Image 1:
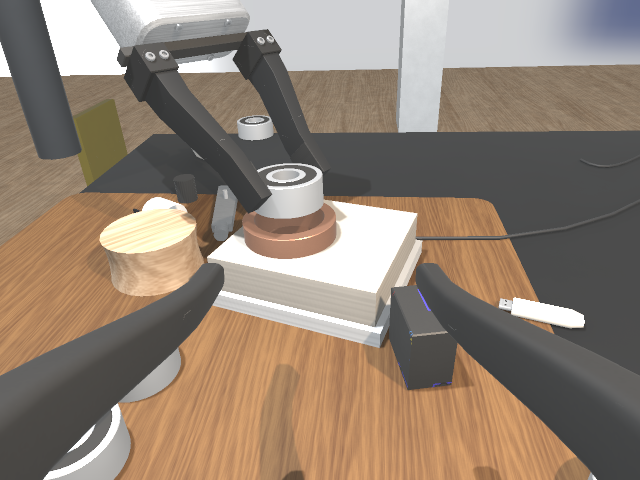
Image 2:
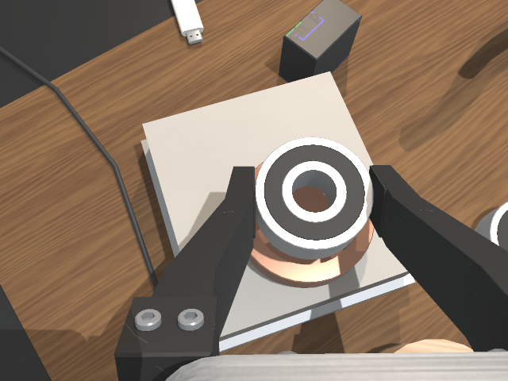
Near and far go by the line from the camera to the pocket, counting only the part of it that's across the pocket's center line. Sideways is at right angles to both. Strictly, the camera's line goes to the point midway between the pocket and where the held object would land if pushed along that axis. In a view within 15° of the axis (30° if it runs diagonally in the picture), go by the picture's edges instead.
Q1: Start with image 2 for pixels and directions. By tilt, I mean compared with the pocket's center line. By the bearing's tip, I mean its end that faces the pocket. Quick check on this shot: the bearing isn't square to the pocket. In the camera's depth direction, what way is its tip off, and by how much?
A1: Away from the camera, 2°
